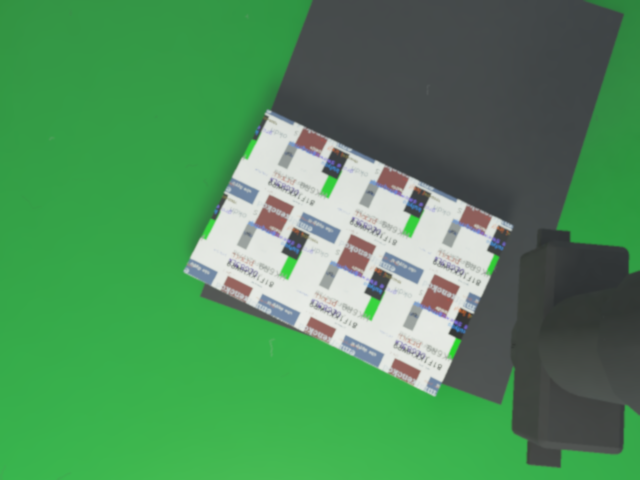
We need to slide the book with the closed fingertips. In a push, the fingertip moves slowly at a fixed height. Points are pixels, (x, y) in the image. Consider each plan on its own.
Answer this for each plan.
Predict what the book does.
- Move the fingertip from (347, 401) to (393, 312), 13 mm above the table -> It slides, and turns counterclockwise by about 20° (seen from above).
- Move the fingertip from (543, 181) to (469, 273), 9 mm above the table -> It slides, and turns clockwise by about 20° (seen from above).
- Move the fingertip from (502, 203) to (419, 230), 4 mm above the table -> It slides, and turns clockwise by about 15° (seen from above).
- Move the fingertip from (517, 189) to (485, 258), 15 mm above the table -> It slides, and turns clockwise by about 15° (seen from above).
